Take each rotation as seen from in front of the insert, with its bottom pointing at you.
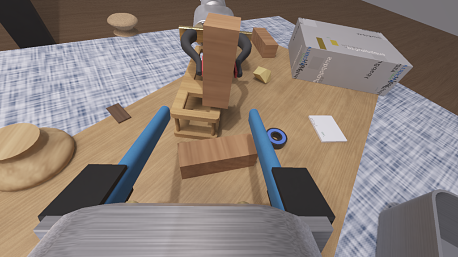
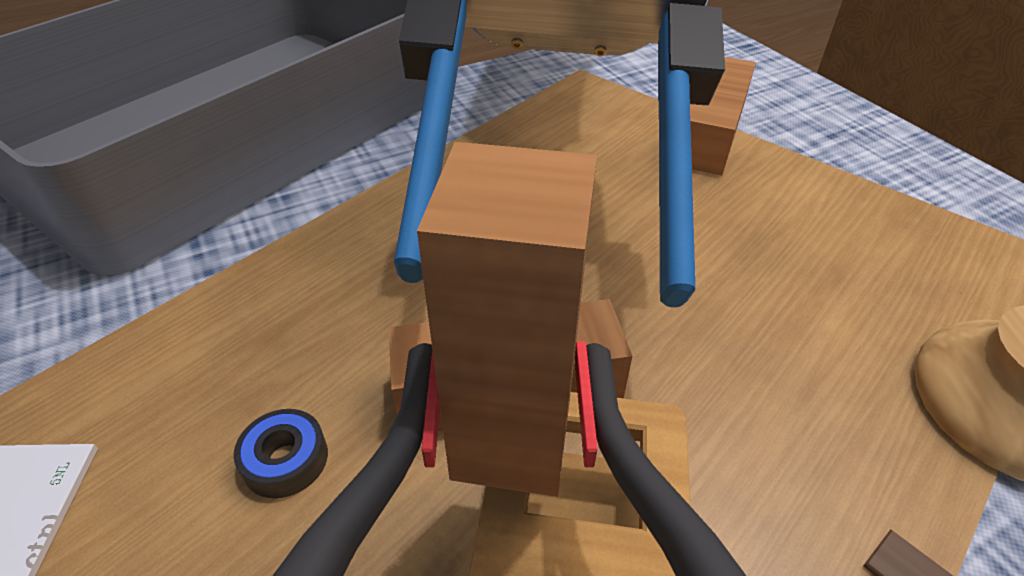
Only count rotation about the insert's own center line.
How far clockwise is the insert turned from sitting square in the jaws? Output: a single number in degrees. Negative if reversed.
-10
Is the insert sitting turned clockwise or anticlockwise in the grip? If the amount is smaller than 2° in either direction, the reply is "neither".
anticlockwise
